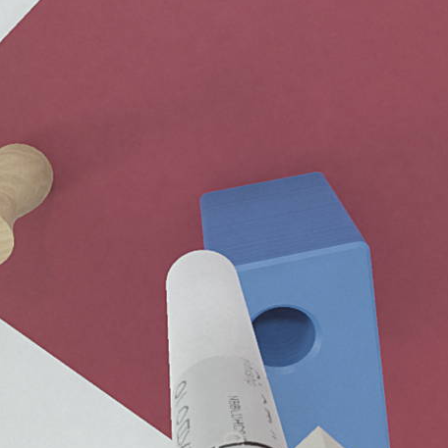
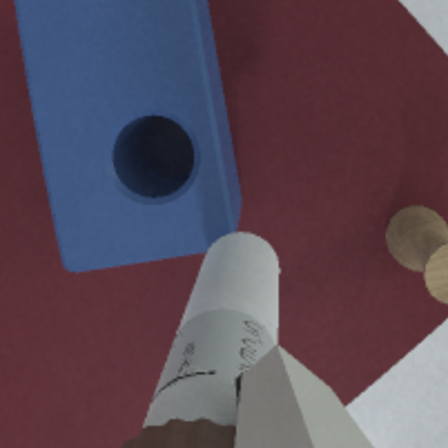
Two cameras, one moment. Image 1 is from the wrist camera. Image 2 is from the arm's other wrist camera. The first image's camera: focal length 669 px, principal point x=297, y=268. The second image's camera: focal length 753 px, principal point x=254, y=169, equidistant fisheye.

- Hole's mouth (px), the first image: x=281, y=340
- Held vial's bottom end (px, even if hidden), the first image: x=202, y=281
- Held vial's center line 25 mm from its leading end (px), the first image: x=208, y=321
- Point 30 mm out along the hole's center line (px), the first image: x=296, y=397
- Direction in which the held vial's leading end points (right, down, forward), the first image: [-0.19, -0.38, 0.91]
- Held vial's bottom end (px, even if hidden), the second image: x=241, y=267
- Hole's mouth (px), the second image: x=152, y=157
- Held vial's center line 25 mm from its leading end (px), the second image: x=235, y=298
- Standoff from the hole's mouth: 11.0 mm
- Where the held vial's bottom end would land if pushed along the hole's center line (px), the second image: x=242, y=258
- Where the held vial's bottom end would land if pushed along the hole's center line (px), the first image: x=201, y=265

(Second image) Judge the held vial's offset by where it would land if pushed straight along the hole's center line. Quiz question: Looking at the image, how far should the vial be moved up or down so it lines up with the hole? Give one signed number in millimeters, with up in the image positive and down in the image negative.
+28.2 mm

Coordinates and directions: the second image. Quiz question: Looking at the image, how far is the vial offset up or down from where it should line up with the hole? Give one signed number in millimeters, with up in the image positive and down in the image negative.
-28.2 mm

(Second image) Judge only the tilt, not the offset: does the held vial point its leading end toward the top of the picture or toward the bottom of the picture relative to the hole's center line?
Up

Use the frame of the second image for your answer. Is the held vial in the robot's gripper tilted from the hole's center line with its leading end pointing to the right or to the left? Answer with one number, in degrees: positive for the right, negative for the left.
1.7

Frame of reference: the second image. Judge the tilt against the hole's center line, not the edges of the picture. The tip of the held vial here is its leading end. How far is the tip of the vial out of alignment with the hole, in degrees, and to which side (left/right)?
1.7 degrees, right
